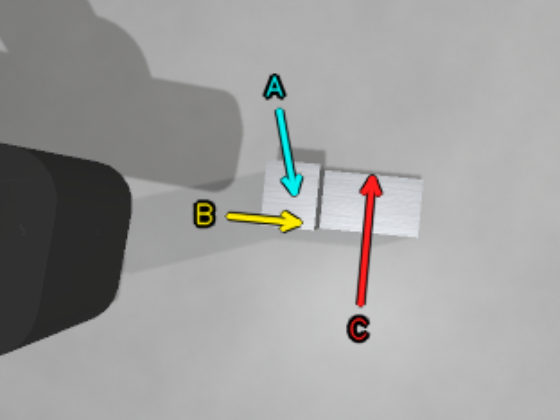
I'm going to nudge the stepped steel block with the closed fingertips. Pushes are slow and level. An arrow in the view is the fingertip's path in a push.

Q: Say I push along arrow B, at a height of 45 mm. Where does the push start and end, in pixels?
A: From [229, 216] to [297, 222]

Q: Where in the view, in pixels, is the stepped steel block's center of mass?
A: [324, 199]

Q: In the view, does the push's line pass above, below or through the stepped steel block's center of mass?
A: Below it

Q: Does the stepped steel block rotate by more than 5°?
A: Yes.
